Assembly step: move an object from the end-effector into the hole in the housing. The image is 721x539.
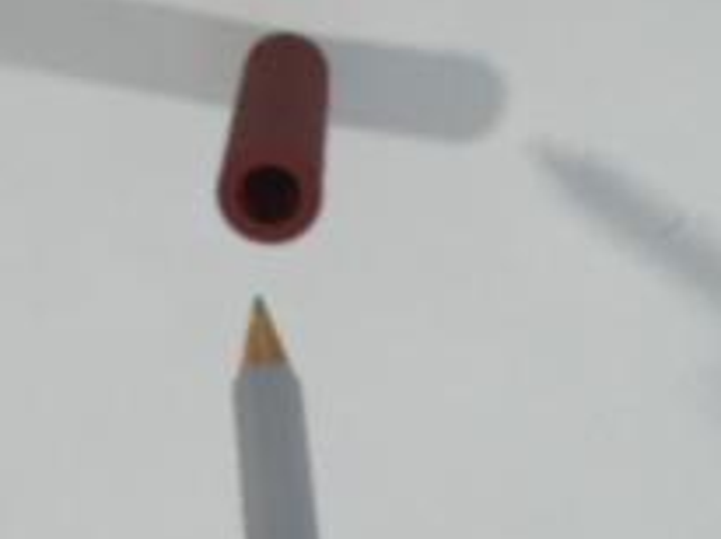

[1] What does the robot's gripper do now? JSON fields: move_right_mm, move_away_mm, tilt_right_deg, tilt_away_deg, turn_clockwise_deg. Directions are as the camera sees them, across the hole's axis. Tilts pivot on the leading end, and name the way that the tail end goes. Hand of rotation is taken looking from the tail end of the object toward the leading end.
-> {"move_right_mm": -0.4, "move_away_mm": -5.8, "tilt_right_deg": -10, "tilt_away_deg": -22, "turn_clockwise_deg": 0}
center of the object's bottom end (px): [258, 297]
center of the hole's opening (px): [269, 195]
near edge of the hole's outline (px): [273, 164]
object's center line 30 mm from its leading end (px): [276, 482]
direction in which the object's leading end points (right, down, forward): [-0.10, -0.86, 0.50]
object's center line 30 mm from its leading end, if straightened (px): [242, 415]
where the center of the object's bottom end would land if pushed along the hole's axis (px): [267, 231]
